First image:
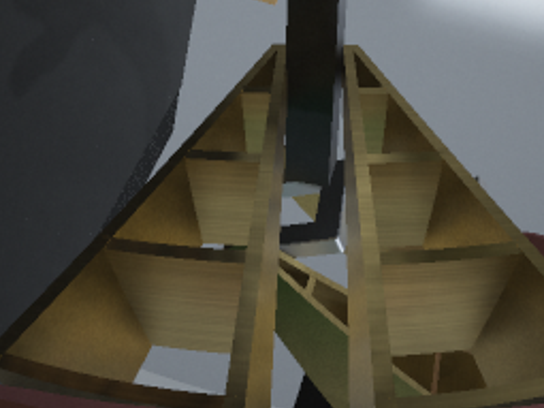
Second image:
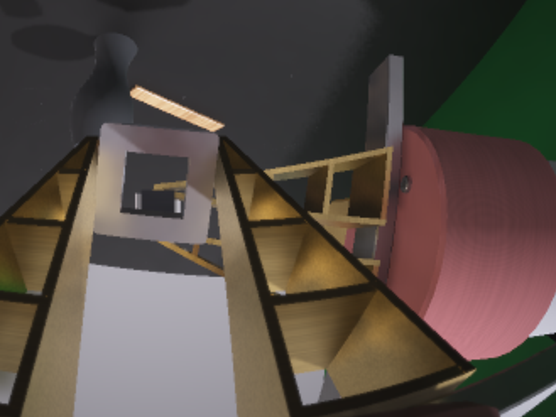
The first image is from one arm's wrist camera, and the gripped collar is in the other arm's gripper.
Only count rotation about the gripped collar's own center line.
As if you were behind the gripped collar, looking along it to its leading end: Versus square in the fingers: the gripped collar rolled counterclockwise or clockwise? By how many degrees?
6 degrees clockwise
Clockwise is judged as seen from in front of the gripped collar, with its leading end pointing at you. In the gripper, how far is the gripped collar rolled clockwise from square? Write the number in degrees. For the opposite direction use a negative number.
-6
